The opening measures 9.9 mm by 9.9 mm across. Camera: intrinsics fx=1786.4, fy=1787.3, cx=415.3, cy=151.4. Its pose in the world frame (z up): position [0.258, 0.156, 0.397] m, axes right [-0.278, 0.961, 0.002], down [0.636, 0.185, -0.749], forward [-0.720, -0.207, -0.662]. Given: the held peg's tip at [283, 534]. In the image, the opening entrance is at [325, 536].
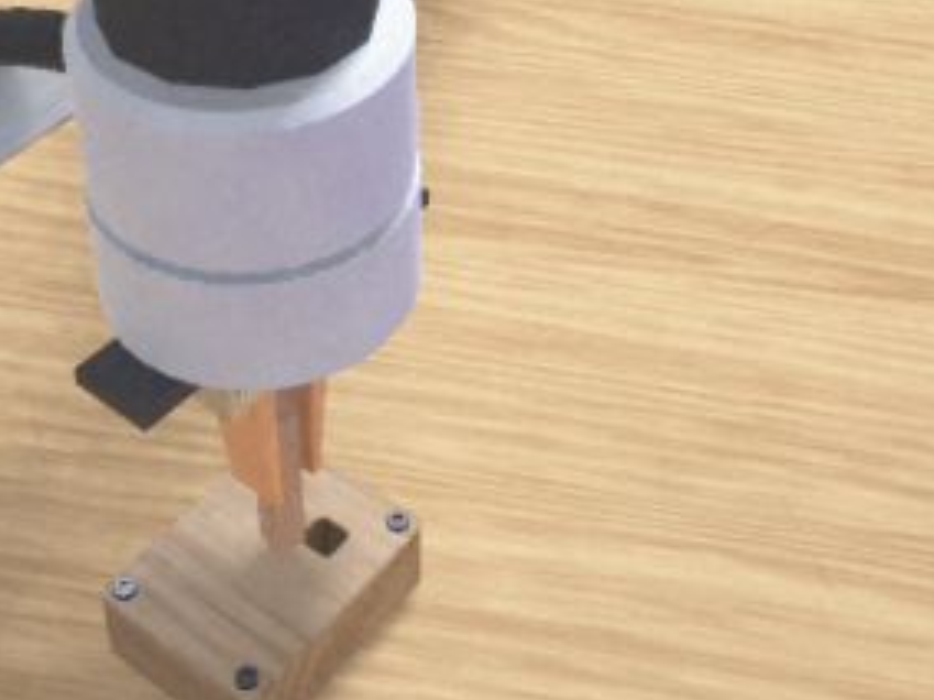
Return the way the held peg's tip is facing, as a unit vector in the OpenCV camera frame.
[0.00, 0.77, 0.64]

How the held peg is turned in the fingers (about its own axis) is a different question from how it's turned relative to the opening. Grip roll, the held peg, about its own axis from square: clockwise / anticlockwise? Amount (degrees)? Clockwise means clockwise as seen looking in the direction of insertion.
Clockwise, 18°

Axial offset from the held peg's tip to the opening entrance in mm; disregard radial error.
6.3 mm

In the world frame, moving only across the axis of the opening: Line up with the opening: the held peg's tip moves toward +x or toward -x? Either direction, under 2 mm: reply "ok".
-x

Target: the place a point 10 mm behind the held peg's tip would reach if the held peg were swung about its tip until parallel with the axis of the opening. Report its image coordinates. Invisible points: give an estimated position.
[281, 510]

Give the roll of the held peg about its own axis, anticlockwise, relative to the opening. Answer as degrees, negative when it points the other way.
-20

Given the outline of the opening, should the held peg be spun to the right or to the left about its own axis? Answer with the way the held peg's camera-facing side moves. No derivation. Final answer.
Right

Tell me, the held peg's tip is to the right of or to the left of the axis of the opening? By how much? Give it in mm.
Left, 10.9 mm

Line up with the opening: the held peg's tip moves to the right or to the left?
Right

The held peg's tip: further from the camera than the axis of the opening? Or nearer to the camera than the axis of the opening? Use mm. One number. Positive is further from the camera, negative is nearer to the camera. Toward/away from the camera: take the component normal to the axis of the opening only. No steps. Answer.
-2.9

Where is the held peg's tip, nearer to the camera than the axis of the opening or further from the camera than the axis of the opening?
Nearer

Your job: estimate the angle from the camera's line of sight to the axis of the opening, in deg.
36°

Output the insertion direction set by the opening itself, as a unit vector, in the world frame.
[0.00, 0.00, -1.00]

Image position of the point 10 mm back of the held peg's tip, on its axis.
[280, 509]

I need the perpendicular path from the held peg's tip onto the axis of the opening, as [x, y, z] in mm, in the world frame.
[-6.8, 9.0, 0.0]

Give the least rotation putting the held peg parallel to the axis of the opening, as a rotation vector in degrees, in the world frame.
[-1, 2, 0]
